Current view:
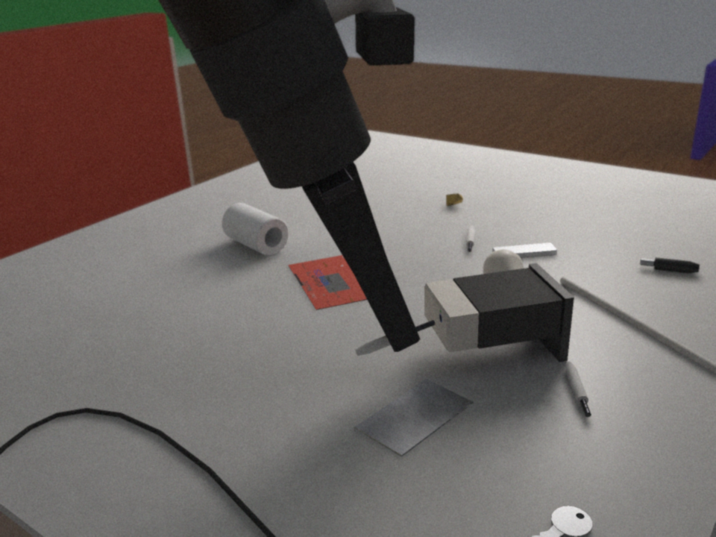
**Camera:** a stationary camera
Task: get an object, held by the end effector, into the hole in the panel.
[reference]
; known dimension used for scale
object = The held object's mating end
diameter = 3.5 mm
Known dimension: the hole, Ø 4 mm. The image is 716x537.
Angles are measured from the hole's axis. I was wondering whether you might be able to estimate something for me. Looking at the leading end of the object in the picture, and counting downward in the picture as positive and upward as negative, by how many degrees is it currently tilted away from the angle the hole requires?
-12°
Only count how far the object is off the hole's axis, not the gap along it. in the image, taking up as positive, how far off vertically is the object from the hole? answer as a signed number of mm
-2.0 mm
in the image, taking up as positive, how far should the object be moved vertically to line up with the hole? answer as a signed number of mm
+2.0 mm
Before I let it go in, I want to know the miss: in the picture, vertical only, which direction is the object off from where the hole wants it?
Down
